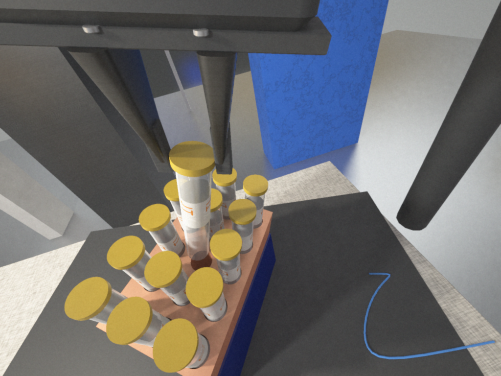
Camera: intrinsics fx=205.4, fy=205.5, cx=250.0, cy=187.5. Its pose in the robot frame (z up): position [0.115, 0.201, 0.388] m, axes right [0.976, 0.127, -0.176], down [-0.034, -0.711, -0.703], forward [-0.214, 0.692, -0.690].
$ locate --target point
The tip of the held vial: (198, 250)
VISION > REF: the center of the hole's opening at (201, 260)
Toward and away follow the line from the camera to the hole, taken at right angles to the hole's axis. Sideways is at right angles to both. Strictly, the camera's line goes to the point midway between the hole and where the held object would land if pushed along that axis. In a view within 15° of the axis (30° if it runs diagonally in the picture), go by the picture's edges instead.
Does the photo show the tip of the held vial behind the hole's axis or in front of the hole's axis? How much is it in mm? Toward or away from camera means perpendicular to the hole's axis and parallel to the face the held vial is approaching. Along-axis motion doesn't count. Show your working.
Tip at (198, 250), hole at (201, 260)
Gap along the axis ≈ 23.3 mm
Pushed straight in, it lands at (201, 259)
Its miss has a component of 1.2 px away from the viewer
Scale that way ≈ 0.84 px/mm
Offset = 1.2 / 0.84 = 1.4 mm
Answer: behind, 1.4 mm
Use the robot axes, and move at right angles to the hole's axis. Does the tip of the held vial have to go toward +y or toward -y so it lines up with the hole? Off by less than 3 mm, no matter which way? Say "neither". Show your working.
Move to the right ≈ -0.7 mm, along [0.80, 0.59, -0.14]
Move away from the viewer ≈ -1.4 mm, along [-0.57, 0.81, 0.16]
y: -0.7 × 0.59 + -1.4 × 0.81 = -1.5 mm
Answer: neither
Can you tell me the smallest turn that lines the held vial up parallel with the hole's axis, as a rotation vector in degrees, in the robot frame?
[2, -8, -1]
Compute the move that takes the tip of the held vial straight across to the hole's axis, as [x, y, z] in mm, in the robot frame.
[0.2, -1.5, -0.1]
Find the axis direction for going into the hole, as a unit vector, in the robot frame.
[-0.20, 0.05, -0.98]
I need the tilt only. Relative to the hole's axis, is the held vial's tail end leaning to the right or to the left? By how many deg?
right, 8 degrees
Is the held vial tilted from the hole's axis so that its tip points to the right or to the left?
left
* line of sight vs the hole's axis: 24 degrees
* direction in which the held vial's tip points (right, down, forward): [-0.16, 0.66, 0.73]
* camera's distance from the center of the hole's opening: 24.7 cm
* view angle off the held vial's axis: 25 degrees
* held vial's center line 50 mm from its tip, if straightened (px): (188, 225)
